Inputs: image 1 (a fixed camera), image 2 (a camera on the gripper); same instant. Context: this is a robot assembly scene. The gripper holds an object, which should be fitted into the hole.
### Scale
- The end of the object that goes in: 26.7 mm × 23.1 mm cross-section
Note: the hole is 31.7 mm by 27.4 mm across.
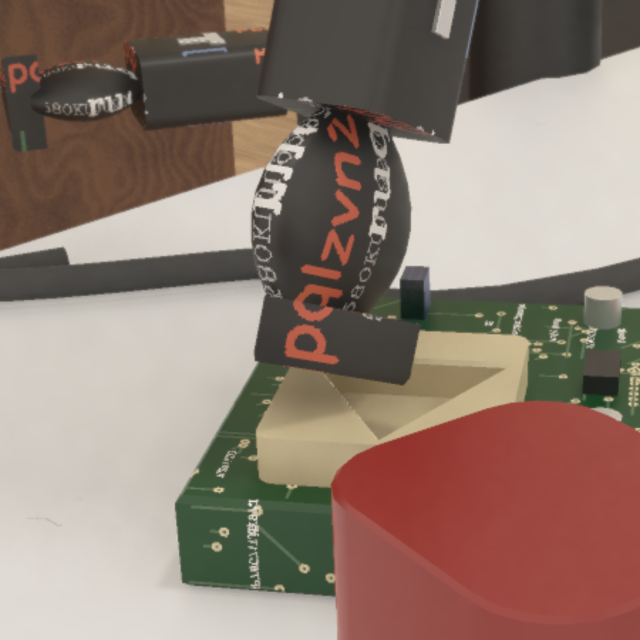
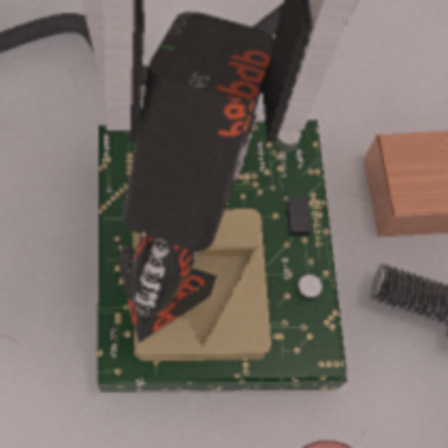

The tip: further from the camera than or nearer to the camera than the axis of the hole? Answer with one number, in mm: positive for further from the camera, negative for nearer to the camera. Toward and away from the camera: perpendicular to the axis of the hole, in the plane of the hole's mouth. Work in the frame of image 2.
-10

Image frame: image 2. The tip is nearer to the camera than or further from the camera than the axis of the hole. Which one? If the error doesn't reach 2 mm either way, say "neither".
nearer

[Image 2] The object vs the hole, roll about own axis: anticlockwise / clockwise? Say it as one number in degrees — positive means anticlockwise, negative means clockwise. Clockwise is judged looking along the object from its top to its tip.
-20.4

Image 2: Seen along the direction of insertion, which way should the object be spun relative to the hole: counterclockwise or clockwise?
It should be spun counterclockwise.

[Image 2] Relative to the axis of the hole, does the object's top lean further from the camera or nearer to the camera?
further

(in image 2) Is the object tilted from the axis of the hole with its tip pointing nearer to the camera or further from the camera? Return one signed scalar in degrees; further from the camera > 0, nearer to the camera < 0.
-24.5

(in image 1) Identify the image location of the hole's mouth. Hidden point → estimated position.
(399, 383)

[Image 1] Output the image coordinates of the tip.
(307, 366)

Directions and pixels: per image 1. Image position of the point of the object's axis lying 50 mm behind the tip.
(372, 32)

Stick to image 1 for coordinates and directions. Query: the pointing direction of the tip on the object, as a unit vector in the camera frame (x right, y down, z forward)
[-0.19, 0.98, 0.08]

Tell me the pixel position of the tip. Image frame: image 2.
(155, 302)

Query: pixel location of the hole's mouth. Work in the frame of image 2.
(199, 279)

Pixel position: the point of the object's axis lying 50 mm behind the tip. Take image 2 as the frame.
(188, 160)

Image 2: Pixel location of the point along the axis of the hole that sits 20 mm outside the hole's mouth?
(204, 255)

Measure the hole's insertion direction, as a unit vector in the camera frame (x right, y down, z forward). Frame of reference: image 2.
[0.03, 0.38, 0.92]

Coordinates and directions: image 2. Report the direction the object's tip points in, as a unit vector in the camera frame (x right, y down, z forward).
[-0.12, 0.72, 0.69]

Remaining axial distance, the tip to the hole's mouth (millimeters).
6 mm

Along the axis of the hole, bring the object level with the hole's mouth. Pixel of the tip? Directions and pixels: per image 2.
(155, 308)

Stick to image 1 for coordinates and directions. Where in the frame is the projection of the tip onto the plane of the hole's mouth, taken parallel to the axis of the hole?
(309, 401)
